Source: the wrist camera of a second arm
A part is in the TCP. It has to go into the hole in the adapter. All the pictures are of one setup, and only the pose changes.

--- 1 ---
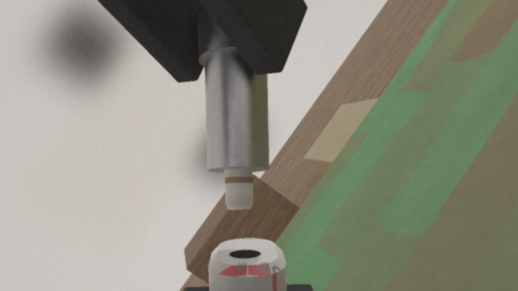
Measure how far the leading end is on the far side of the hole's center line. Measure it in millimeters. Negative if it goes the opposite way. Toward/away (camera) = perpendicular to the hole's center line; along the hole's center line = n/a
2.5
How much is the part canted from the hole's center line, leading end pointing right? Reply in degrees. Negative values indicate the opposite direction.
0
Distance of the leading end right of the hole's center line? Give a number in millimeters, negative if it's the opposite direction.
-1.0
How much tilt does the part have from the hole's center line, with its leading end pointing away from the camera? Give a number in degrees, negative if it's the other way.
-12
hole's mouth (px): [245, 253]
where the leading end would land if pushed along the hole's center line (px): [240, 251]

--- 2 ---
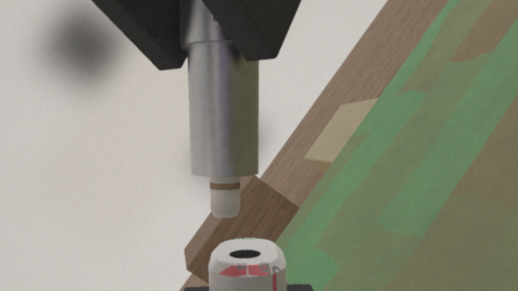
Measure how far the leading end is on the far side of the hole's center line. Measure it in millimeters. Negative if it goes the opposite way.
-3.6
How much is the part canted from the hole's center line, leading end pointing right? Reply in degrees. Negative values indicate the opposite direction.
-1
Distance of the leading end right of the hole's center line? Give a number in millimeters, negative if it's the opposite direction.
-4.2
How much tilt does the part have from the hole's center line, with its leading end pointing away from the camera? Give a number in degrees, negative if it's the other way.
0
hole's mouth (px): [245, 253]
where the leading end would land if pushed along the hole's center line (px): [226, 259]

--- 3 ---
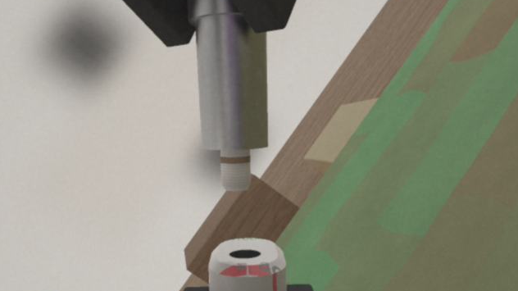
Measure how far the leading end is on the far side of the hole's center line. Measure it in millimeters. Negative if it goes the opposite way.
-1.6
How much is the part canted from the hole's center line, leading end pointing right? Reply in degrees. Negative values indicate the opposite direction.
1
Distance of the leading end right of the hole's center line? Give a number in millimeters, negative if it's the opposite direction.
-1.6
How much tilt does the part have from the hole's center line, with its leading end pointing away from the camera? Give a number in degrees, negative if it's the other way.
1
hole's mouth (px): [245, 253]
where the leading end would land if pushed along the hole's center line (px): [238, 256]
